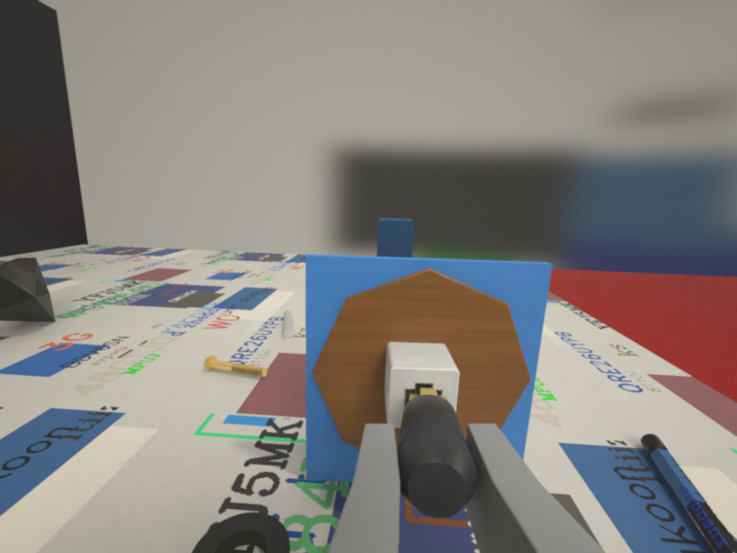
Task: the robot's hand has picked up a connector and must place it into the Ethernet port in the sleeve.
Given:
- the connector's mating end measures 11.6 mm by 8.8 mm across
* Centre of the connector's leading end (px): (427, 405)
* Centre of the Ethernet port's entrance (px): (423, 399)
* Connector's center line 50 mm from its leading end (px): (435, 474)
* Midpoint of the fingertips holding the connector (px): (429, 462)
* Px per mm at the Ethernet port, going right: 3.0
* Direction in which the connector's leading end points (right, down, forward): [0.14, 0.09, 0.99]
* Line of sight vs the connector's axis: 14°
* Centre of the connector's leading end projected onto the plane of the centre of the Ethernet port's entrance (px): (426, 399)
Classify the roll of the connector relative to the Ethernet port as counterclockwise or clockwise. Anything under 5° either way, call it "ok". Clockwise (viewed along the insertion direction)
ok
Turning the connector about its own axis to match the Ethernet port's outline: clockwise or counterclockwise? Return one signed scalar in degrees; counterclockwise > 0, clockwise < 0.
-2
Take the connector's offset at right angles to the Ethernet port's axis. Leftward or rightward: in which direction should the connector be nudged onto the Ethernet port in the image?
Leftward
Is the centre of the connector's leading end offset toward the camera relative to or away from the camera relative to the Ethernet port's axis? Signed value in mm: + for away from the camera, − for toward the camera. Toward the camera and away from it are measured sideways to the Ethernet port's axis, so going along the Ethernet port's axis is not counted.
0.3
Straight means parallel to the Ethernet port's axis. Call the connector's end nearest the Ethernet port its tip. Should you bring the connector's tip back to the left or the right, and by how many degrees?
The left, 3°
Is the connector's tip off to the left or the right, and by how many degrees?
The right, 3°
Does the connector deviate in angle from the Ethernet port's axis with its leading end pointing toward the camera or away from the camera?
Away
